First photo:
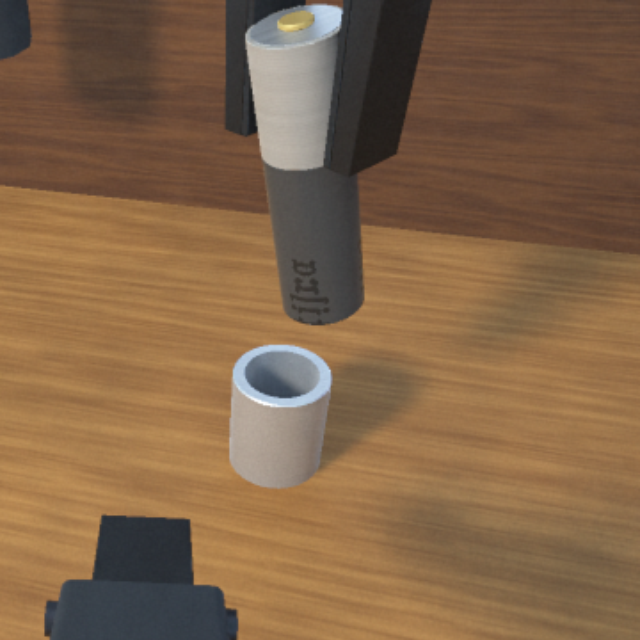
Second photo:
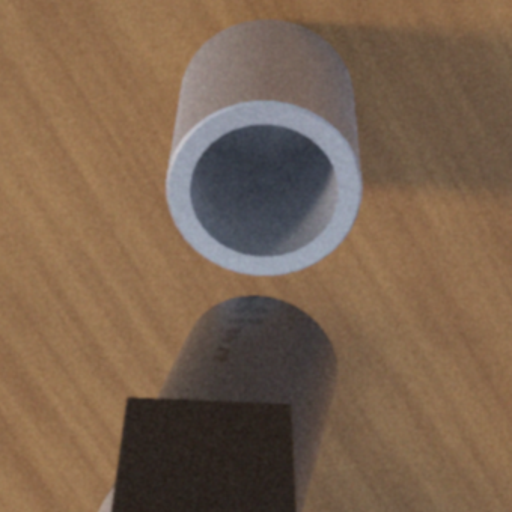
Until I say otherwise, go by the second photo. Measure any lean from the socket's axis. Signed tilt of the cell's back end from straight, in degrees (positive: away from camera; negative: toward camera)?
-6.1°

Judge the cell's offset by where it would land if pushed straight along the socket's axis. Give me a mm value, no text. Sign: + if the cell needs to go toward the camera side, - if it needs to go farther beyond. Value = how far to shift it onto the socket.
11

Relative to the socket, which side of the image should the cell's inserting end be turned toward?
Left

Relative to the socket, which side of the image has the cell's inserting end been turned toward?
Right

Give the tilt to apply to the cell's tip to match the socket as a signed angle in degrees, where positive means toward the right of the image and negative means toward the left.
-9.2°
